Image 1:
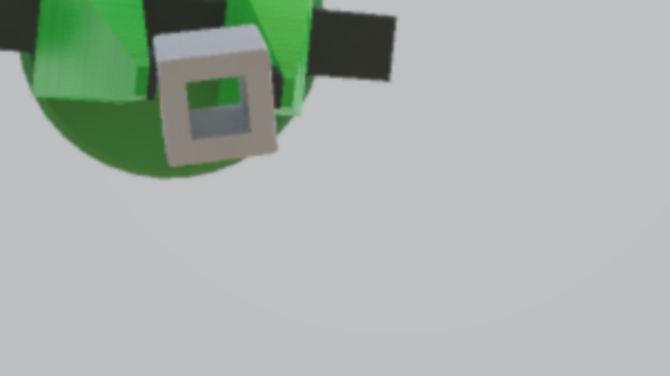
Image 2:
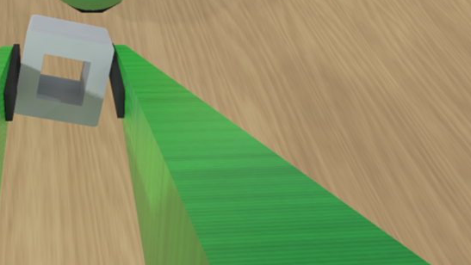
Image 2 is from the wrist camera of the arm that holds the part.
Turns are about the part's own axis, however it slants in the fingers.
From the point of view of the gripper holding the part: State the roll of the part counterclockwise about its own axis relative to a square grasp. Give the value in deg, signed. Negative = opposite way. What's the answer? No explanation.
-12

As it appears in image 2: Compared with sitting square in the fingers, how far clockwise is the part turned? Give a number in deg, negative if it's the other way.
12

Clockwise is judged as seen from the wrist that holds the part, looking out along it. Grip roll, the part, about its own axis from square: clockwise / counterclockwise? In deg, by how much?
Clockwise, 12°

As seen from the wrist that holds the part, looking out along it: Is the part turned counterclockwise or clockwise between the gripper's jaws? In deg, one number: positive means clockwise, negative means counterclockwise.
12
